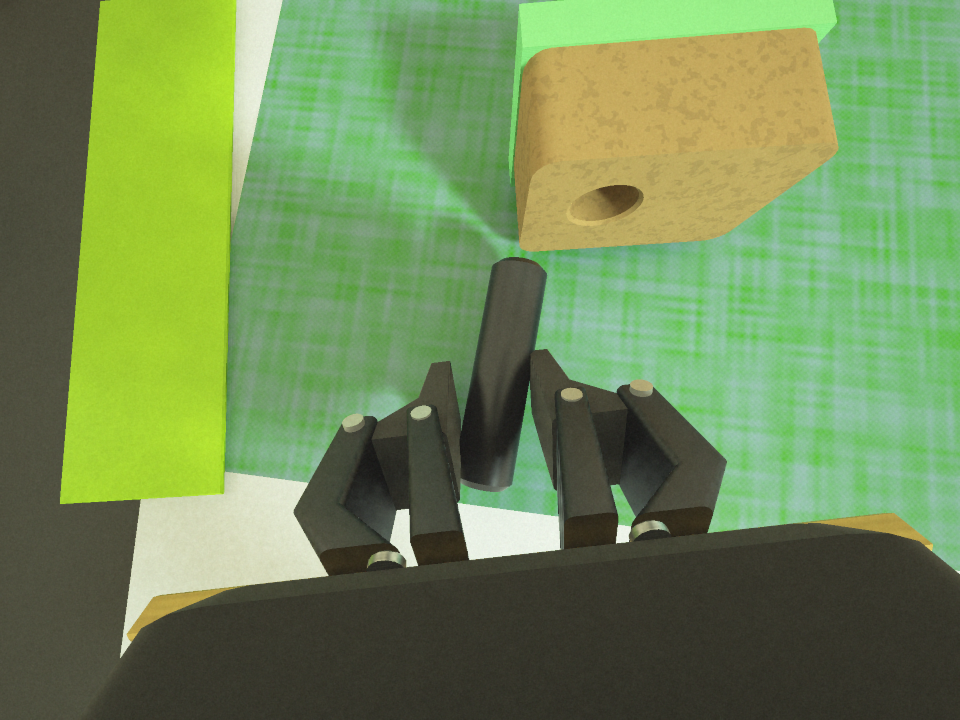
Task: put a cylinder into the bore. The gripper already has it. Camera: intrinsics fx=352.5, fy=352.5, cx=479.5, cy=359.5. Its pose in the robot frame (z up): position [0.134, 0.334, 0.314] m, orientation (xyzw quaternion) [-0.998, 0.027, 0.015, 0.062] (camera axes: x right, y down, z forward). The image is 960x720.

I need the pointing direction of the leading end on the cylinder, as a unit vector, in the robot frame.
[0.23, 0.97, 0.01]
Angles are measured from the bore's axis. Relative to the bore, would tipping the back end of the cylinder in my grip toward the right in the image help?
Yes
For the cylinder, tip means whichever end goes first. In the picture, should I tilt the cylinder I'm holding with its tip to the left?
Yes
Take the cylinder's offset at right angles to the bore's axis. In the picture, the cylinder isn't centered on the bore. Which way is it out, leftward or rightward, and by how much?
Leftward, 25 mm
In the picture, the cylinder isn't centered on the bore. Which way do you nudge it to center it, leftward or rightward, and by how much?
Rightward, 25 mm
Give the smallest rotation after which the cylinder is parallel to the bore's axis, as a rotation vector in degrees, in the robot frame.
[0, 0, 13]
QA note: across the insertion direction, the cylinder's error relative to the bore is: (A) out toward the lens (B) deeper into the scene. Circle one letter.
B
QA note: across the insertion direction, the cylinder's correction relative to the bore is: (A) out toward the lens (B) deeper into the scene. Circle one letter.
A
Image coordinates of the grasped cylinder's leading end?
[520, 266]
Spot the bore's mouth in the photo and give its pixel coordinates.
[603, 207]
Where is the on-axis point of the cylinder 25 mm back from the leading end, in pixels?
[506, 345]
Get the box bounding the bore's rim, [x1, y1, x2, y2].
[570, 187, 639, 224]
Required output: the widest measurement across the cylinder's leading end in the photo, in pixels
43
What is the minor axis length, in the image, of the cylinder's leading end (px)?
17
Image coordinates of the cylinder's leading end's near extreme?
[517, 257]
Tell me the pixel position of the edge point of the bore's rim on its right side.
[639, 201]
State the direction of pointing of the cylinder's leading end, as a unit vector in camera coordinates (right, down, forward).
[0.18, -0.98, 0.11]
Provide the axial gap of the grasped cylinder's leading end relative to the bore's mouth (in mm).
10
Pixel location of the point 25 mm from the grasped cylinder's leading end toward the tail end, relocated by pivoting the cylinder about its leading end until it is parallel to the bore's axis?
[525, 346]
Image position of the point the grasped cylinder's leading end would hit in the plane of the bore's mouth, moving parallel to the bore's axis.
[518, 236]
